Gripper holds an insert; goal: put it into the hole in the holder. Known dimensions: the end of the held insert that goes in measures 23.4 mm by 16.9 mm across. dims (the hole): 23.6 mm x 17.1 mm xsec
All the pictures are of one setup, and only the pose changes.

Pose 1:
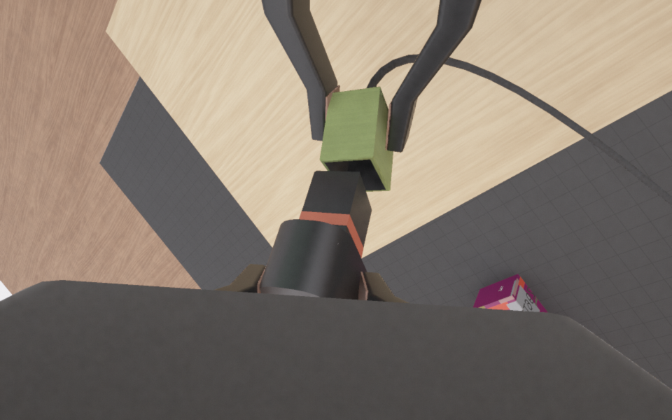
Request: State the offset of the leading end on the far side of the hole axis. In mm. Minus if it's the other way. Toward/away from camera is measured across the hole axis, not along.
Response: +1.5
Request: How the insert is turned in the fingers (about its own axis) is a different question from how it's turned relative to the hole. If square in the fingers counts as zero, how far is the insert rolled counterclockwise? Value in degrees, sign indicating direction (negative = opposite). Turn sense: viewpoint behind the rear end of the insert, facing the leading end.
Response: +19.1
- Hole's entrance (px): (356, 176)
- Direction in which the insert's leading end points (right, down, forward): [0.23, -0.84, 0.49]

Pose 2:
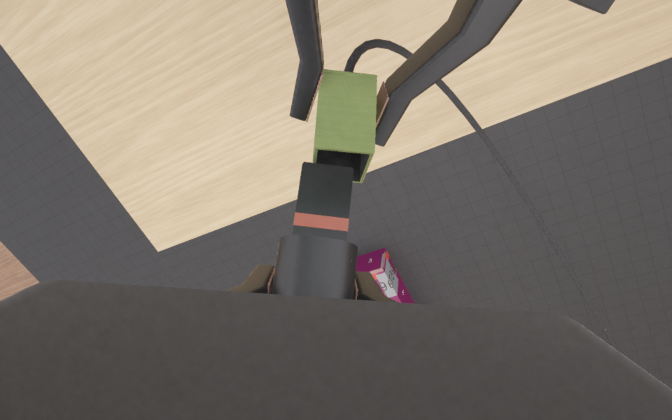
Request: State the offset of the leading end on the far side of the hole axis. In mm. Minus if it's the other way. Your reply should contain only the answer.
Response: +2.0
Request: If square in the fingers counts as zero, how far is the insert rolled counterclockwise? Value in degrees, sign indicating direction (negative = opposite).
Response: 0.0
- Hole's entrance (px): (340, 166)
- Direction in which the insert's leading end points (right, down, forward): [0.11, -0.95, 0.30]

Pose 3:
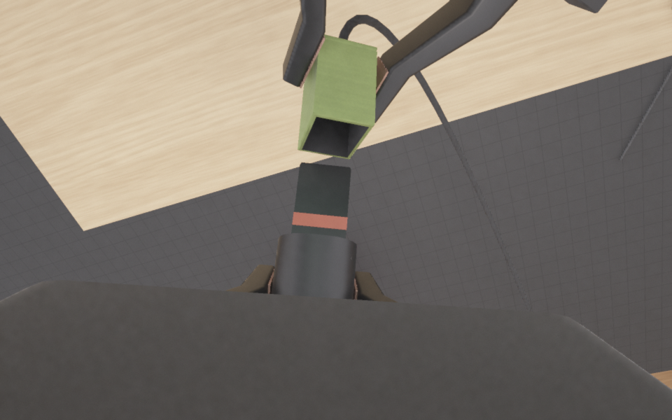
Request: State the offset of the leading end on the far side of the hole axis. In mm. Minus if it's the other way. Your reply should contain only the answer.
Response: +11.7
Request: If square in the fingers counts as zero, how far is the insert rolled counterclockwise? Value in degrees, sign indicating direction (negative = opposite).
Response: 0.0
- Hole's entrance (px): (333, 139)
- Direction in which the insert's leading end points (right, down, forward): [0.08, -0.94, 0.32]
